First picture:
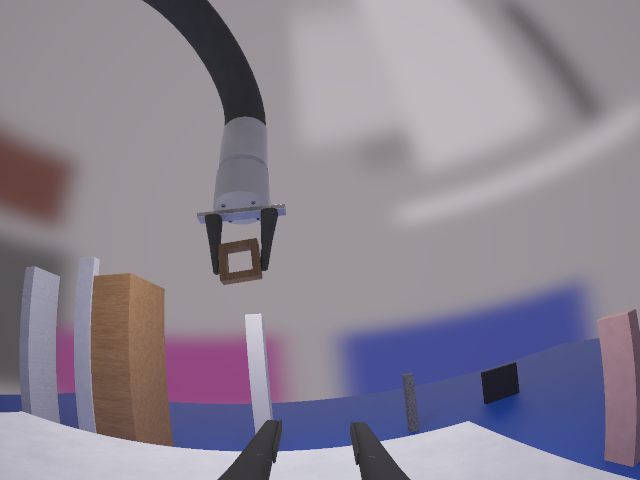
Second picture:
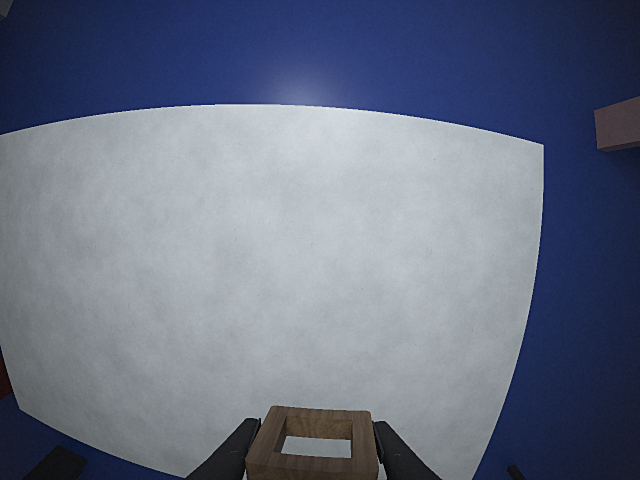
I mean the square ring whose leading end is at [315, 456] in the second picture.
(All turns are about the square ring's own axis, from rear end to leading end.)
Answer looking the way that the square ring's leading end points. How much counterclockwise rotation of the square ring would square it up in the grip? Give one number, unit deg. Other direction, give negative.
5
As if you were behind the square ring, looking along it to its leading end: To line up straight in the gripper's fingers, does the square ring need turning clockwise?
no
